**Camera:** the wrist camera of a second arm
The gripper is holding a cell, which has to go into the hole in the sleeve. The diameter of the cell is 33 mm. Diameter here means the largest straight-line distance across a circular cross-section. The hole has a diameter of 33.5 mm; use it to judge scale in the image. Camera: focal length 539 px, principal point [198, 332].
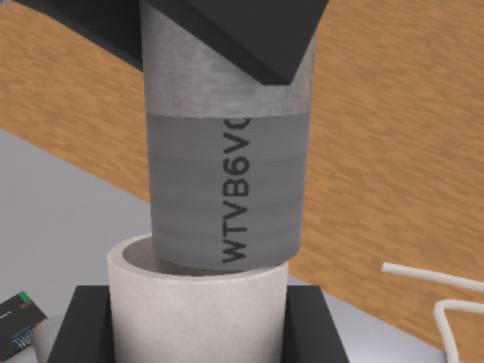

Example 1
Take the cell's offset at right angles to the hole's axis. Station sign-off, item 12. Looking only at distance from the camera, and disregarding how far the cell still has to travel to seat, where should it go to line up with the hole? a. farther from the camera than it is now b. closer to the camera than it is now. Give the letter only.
b
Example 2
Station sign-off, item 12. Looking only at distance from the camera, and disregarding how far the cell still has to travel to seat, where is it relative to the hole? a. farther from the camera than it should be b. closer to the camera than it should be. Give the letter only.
a
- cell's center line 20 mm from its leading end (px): [226, 153]
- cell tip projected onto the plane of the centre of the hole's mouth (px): [225, 248]
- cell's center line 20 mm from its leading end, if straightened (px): [227, 153]
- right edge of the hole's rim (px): [273, 251]
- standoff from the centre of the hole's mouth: 0.6 mm
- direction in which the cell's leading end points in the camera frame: [0.01, 0.89, 0.46]
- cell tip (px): [225, 246]
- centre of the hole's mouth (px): [198, 251]
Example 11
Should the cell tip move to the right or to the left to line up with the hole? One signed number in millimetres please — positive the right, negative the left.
-6.2
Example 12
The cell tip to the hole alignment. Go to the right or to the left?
left
